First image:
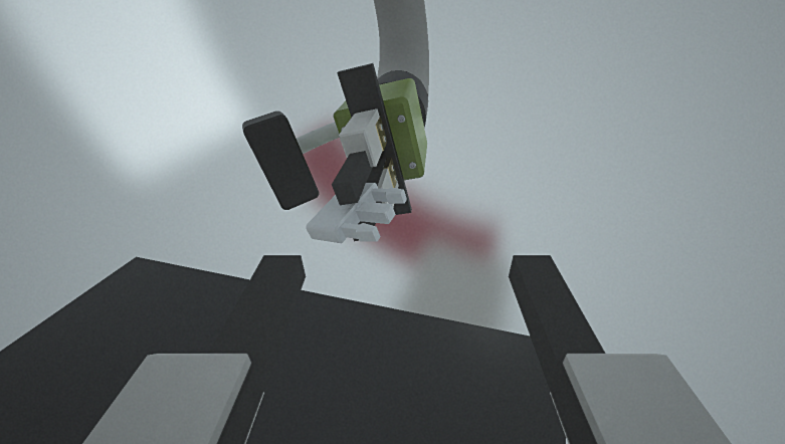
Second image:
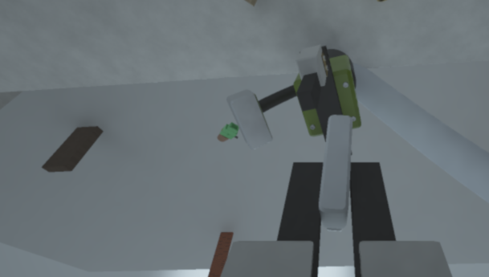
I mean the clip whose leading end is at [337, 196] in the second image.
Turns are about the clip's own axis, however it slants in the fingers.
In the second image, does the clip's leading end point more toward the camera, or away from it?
Away

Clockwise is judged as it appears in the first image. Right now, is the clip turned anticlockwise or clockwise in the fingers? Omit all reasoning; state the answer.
Anticlockwise

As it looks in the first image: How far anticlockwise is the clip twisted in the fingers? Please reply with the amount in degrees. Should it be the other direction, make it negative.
4.2
